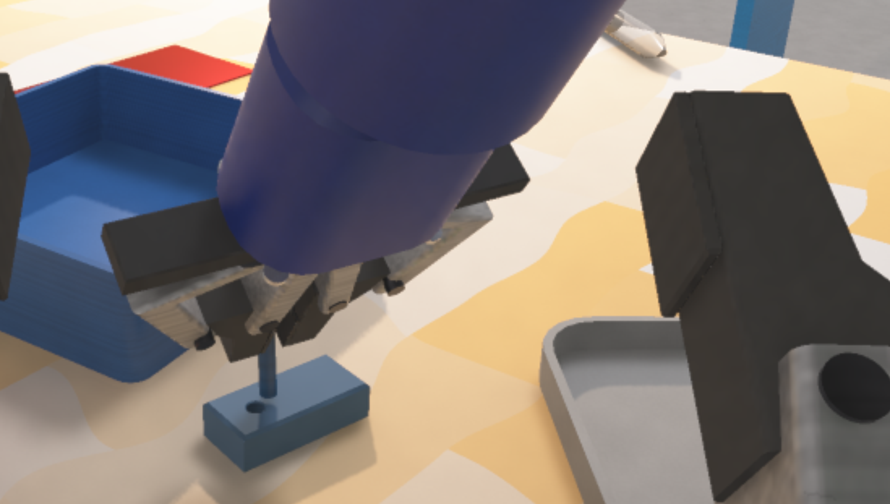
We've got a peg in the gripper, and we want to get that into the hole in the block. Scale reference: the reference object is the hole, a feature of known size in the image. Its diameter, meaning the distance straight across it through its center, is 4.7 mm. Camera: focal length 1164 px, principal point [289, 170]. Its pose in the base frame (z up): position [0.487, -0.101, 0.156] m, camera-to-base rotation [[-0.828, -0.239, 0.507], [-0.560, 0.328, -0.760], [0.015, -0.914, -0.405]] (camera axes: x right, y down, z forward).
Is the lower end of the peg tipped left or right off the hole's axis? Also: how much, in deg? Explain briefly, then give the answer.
Lower end at [268, 393]
10 mm back along its center line: [266, 358]
If it were straight, that would be at [268, 359]
The difference has a component of 1.7 px left
At about 4.12 px/mm, that's 1.7 / 4.12 = 0.4 mm
Its tail end leans asin(0.4 / 10) = 2° that way, so its lower end points right
Final answer: 2° right
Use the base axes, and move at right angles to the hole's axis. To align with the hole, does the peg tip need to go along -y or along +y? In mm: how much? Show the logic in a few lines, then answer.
Move right ≈ -3.1 mm, along [-0.82, -0.58, 0.00]
Move farther from the camera ≈ -2.9 mm, along [0.58, -0.82, 0.00]
y: -3.1 × -0.58 + -2.9 × -0.82 = 4.2 mm
Final answer: 4.2 mm +y
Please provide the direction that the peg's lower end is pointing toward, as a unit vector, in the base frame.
[-0.04, -0.01, -1.00]
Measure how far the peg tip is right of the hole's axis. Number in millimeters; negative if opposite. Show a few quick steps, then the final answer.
Lower end at [268, 393], hole at [255, 407]
Gap along the axis ≈ 1.9 mm
Pushed straight in, it lands at [268, 400]
Its miss has a component of 12.7 px right
Scale that way ≈ 4.07 px/mm
Offset = 12.7 / 4.07 = 3.1 mm
Final answer: 3.1
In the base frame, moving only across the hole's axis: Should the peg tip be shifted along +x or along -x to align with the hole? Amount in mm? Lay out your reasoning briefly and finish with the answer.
Move right ≈ -3.1 mm, along [-0.82, -0.58, 0.00]
Move farther from the camera ≈ -2.9 mm, along [0.58, -0.82, 0.00]
x: -3.1 × -0.82 + -2.9 × 0.58 = 0.9 mm
Final answer: 0.9 mm +x
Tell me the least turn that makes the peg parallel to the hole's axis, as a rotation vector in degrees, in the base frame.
[0, -3, 0]
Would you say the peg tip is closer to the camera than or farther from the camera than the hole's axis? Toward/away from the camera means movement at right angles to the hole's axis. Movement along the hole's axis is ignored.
Farther
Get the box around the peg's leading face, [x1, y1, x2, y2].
[259, 388, 277, 398]
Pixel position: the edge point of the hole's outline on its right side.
[265, 407]
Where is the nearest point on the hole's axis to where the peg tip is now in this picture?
[255, 400]
